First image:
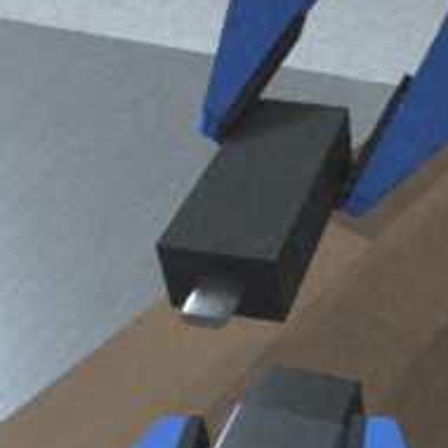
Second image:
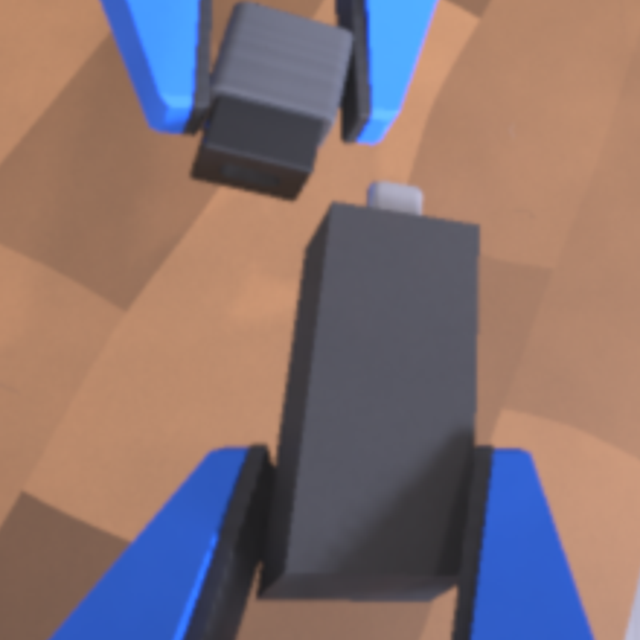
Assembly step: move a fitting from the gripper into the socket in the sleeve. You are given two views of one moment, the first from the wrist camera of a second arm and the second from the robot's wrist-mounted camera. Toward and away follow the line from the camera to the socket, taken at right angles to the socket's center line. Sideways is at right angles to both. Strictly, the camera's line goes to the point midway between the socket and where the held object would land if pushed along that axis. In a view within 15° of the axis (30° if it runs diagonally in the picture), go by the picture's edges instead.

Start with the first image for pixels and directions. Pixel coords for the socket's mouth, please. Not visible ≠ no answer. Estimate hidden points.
(316,393)

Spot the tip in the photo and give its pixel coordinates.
(201,321)

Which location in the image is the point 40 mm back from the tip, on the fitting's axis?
(291,154)

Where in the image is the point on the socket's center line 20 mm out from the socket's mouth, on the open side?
(360,293)

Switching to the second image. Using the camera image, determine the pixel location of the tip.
(395,188)

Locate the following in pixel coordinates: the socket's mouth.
(250,175)

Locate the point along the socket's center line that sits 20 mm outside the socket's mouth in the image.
(212,317)

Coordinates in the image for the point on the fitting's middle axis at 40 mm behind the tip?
(369,510)

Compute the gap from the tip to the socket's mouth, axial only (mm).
2 mm

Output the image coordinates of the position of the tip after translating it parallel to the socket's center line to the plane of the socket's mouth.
(397,177)

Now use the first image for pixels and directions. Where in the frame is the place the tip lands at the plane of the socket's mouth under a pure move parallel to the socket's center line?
(196,330)

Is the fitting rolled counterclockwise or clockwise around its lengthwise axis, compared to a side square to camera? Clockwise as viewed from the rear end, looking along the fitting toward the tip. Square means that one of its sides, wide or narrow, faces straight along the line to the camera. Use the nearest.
Clockwise

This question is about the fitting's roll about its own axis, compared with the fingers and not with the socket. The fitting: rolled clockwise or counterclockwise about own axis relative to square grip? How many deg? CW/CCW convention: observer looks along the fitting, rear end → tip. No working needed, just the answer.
Clockwise, 26 deg

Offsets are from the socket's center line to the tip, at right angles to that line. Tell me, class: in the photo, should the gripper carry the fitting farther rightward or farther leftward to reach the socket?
It should carry it farther rightward.

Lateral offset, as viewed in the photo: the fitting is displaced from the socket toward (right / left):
Left

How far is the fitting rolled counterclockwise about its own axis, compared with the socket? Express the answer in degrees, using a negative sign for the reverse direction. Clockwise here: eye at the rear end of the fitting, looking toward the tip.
1

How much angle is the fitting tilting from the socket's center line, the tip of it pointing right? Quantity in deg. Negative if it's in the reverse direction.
4

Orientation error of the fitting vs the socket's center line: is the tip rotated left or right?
Right
